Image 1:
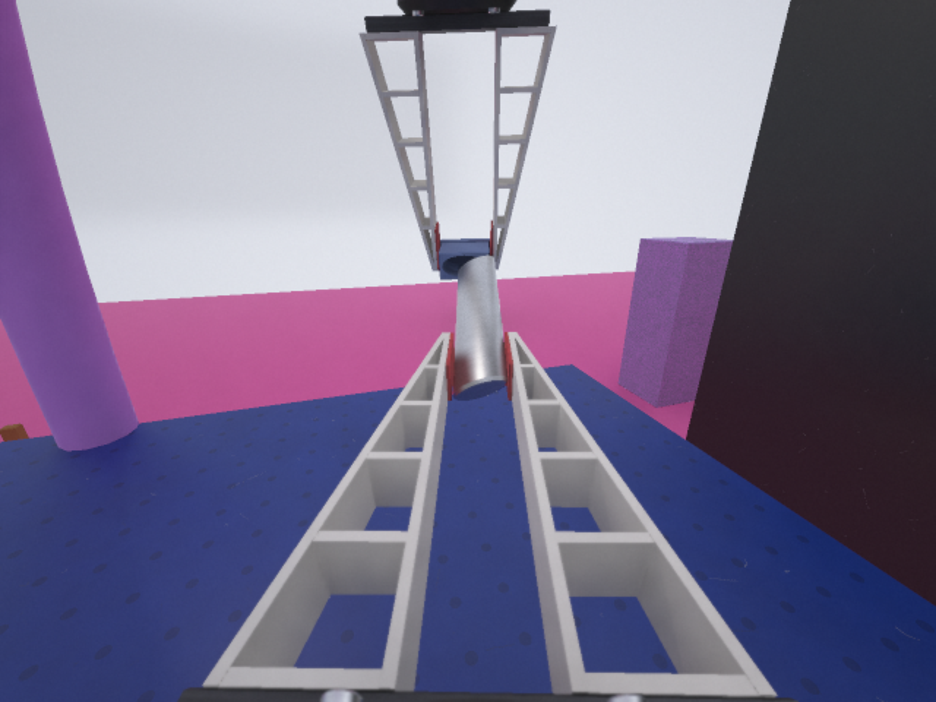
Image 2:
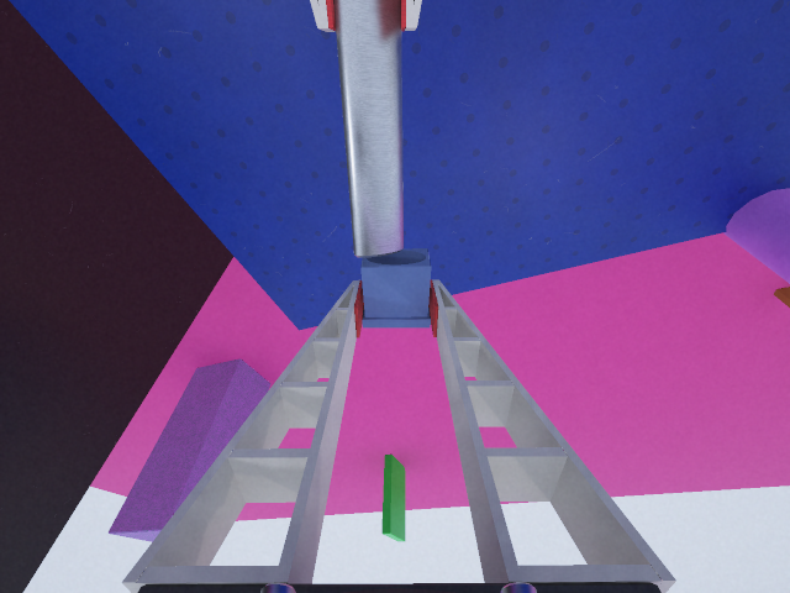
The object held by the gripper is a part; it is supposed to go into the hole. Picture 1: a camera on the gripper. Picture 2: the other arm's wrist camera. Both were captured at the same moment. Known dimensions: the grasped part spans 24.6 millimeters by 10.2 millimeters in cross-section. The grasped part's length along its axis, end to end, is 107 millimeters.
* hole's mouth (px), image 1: [464, 266]
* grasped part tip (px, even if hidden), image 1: [475, 265]
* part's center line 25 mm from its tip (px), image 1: [476, 285]
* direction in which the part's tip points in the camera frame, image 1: [0.00, -0.64, 0.76]
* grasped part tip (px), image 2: [379, 253]
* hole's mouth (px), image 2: [396, 257]
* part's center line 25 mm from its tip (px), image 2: [377, 197]
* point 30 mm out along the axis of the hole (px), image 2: [395, 193]
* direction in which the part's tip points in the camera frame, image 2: [0.02, 0.91, 0.42]
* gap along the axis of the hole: 2.7 mm
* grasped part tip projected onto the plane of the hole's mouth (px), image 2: [380, 258]
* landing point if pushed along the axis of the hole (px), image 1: [475, 264]
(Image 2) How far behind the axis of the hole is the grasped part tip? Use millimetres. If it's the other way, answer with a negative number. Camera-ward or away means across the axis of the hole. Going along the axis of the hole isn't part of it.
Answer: -1.0
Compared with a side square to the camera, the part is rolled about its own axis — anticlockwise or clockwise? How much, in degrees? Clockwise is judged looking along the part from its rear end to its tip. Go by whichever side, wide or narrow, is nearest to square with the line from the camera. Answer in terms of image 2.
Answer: 22.3 deg anticlockwise
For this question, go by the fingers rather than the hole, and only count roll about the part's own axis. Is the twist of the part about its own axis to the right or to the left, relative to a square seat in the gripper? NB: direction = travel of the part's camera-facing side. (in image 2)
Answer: right
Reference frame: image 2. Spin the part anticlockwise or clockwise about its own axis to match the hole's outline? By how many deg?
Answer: 25.7 deg clockwise
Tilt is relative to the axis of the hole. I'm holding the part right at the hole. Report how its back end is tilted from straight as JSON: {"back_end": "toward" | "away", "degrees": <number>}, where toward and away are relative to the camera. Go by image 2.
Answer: {"back_end": "away", "degrees": 12.3}
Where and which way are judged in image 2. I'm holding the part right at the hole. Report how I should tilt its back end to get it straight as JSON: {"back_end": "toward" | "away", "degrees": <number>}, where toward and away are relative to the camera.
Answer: {"back_end": "toward", "degrees": 12.3}
